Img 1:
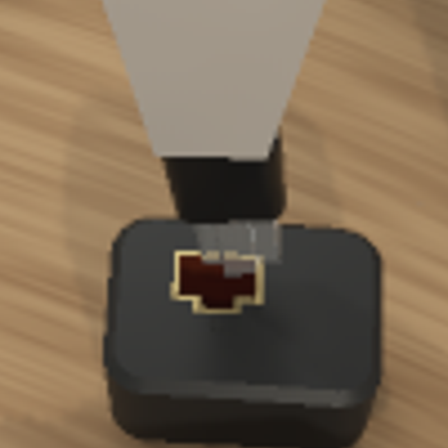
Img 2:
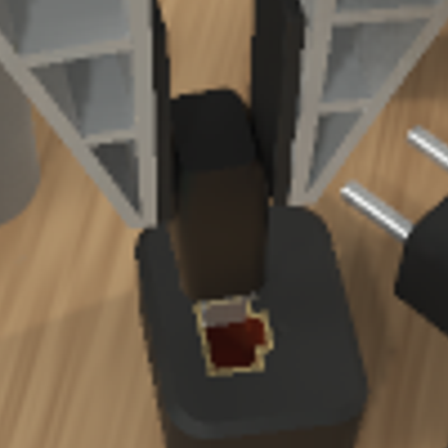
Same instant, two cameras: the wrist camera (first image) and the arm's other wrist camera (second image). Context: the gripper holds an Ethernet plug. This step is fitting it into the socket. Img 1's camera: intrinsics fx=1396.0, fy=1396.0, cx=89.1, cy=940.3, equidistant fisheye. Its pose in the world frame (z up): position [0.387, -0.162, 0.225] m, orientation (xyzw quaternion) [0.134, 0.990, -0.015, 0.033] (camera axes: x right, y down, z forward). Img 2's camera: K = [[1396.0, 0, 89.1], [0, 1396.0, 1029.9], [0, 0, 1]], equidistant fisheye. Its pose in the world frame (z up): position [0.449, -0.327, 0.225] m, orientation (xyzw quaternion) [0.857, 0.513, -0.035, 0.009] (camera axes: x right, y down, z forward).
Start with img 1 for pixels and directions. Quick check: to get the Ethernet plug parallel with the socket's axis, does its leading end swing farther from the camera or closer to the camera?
farther
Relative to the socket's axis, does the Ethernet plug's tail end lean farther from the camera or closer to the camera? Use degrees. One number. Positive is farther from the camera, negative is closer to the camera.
3.1
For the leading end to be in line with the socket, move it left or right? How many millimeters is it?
left, 3.4 mm
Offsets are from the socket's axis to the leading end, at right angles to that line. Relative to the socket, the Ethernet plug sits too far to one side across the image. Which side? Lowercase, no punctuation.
right
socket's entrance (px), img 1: [218, 277]
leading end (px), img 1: [241, 245]
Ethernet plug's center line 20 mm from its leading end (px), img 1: [227, 172]
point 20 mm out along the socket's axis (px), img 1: [220, 214]
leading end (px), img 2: [218, 292]
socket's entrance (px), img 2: [229, 335]
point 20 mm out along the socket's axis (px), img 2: [232, 271]
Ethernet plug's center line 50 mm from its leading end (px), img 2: [211, 139]
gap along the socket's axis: 8.7 mm
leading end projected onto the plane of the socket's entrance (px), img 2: [217, 319]
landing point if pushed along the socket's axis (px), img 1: [240, 271]
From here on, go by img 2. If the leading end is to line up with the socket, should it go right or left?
right
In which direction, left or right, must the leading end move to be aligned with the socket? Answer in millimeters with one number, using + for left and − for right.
-1.9
